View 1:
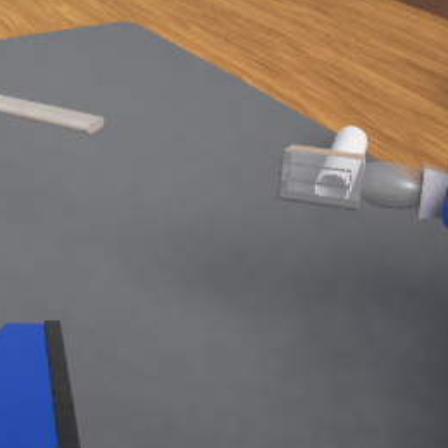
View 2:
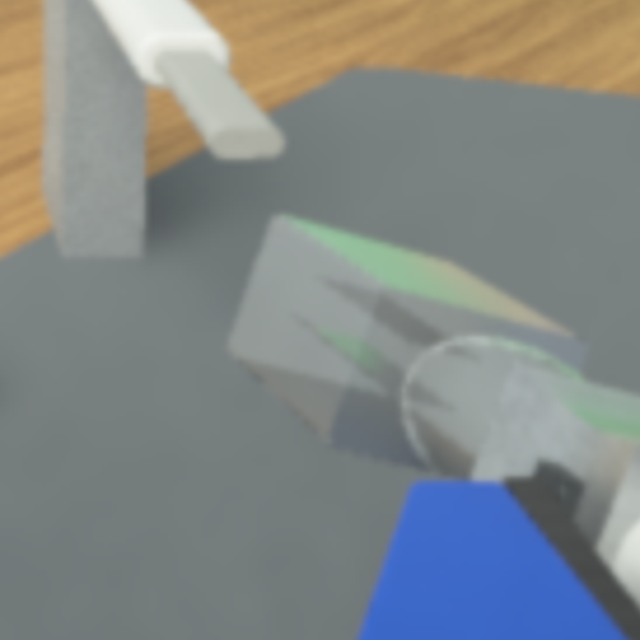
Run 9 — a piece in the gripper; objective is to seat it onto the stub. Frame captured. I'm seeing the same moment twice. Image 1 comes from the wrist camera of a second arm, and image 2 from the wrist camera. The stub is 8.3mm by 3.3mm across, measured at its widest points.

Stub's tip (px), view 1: [95, 125]
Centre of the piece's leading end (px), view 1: [285, 170]
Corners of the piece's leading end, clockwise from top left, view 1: [282, 149], [292, 144], [287, 190], [277, 199]
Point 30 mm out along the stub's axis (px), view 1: [190, 147]
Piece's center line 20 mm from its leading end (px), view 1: [365, 181]
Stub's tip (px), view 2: [247, 143]
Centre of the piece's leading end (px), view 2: [341, 307]
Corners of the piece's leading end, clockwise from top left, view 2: [272, 211], [456, 264], [406, 399], [222, 352]
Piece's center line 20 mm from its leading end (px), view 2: [466, 398]
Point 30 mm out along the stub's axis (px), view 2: [309, 224]
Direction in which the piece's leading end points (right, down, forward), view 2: [-0.23, -0.22, 0.95]
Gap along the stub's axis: 58 mm
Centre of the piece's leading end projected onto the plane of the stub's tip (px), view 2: [210, 125]
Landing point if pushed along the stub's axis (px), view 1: [87, 123]
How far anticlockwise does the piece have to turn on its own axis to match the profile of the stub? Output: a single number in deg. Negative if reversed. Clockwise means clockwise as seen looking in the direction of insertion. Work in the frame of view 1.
19
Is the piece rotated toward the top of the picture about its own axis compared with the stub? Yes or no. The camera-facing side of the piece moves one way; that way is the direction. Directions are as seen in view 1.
Yes
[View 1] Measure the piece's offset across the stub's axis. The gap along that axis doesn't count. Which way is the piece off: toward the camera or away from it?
Toward the camera, 5 mm.
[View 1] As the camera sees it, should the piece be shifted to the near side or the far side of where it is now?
the far side
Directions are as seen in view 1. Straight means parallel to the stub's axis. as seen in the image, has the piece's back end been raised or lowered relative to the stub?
it's been raised.
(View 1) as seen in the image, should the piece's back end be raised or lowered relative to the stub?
it should be lowered.
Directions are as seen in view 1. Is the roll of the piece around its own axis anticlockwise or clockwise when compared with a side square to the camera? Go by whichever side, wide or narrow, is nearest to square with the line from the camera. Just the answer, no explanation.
Anticlockwise
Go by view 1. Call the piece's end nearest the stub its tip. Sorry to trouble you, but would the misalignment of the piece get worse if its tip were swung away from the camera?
No
